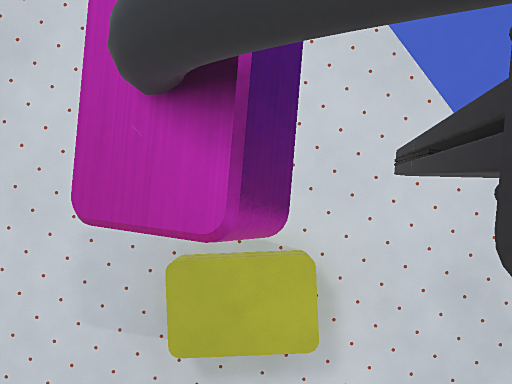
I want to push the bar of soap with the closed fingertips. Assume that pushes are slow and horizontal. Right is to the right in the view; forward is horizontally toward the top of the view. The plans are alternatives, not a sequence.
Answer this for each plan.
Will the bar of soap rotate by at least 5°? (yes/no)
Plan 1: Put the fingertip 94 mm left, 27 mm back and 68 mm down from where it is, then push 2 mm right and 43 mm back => yes
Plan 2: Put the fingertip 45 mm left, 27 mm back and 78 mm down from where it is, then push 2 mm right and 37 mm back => yes
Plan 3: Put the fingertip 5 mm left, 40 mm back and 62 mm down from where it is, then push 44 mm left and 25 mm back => no
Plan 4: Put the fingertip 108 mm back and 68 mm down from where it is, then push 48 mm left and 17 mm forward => no
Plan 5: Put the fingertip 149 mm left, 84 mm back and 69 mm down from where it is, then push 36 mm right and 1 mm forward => no
